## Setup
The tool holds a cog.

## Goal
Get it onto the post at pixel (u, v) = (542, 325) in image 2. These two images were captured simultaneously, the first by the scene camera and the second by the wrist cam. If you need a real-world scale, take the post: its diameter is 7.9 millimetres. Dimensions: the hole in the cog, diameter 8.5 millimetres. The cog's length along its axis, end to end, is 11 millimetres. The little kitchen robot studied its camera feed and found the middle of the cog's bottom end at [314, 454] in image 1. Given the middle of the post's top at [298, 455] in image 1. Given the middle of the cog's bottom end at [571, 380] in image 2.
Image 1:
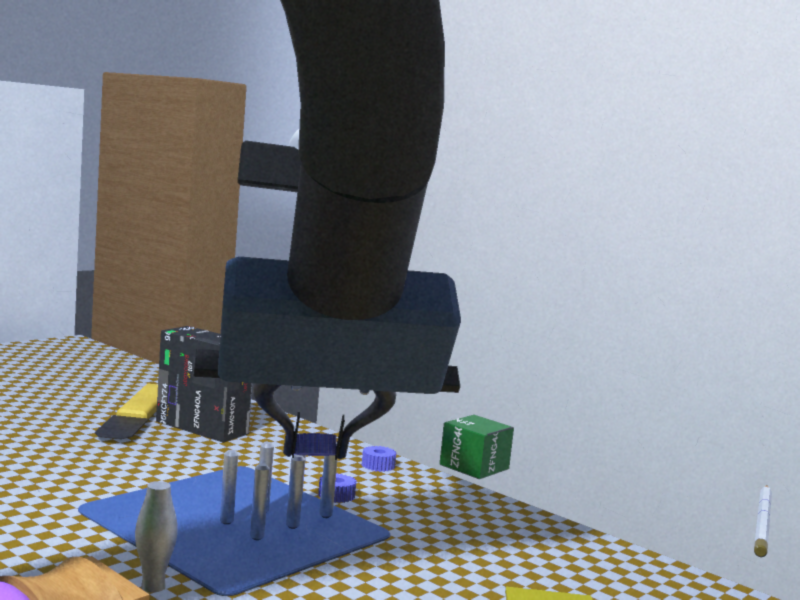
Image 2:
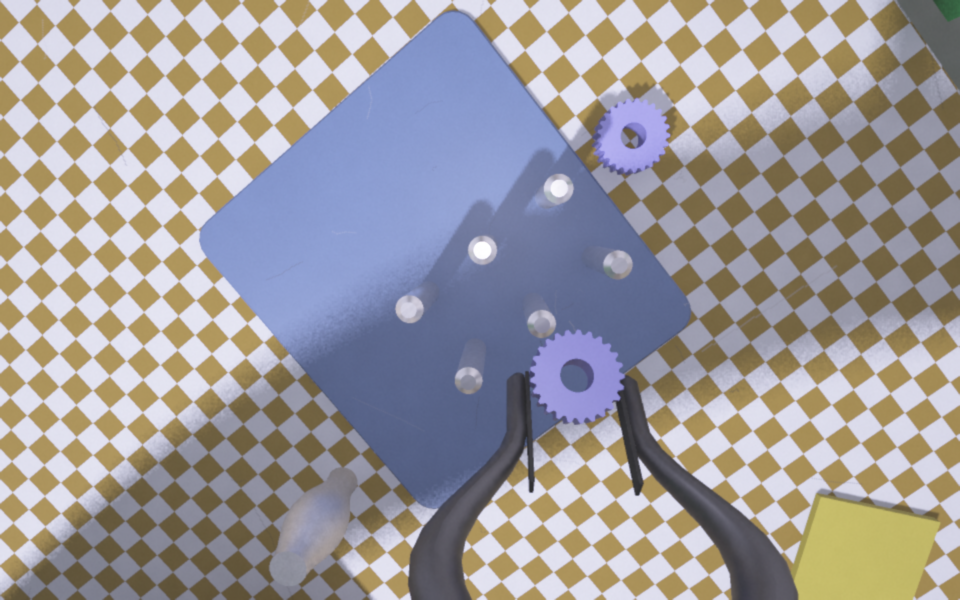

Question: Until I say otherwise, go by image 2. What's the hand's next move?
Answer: Tilt the cog's tail end 23° toward the bottom of the picture, pivoting on its leading end. Shift the cog 7.8 mm to the left and 14.0 mm toward the top of the picture. Then slide it straight on.
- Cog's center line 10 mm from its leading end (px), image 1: [315, 436]
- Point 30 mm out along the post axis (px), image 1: [302, 404]
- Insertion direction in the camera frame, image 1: [-0.09, 0.98, 0.17]
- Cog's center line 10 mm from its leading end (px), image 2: [576, 375]
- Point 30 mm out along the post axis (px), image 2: [552, 350]
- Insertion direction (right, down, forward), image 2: [0.04, -0.14, 0.99]
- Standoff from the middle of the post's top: 6.0 mm
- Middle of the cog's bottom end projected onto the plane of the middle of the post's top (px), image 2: [569, 374]
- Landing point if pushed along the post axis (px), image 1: [314, 464]
